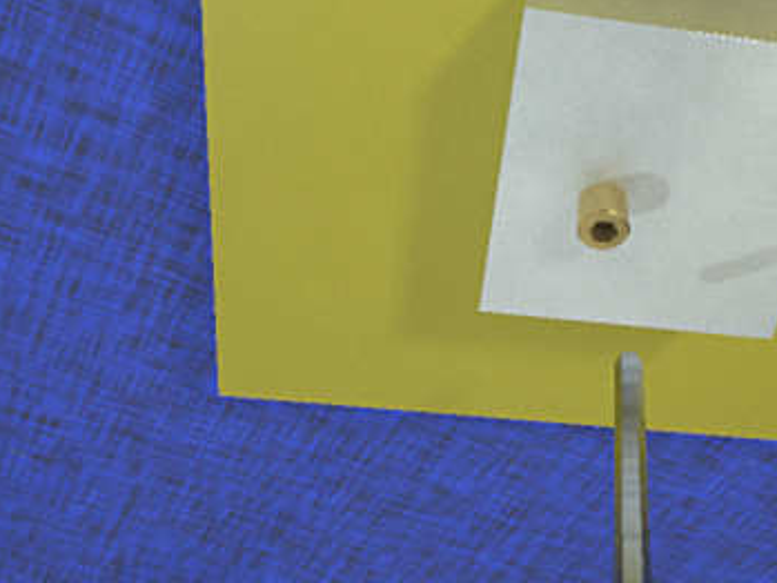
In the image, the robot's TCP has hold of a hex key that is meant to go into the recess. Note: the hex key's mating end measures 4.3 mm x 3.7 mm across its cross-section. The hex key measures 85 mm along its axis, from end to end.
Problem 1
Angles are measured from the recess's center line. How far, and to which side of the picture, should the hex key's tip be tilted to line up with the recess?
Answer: 2° to the left
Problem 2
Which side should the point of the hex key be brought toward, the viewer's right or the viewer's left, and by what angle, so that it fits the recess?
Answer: The viewer's left, 2°
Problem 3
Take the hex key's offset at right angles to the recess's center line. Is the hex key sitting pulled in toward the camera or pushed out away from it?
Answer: Pushed out away from the camera, 20 mm.
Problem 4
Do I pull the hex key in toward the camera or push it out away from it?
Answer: Pull it in toward the camera, 20 mm.
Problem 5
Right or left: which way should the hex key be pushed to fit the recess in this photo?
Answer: It should be pushed to the left.
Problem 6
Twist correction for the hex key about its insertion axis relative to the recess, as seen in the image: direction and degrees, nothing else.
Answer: clockwise 11°
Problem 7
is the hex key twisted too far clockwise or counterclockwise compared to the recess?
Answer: counterclockwise
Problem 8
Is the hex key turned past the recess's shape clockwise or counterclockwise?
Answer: counterclockwise
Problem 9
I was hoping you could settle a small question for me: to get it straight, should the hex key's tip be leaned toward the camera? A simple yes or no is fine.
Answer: Yes
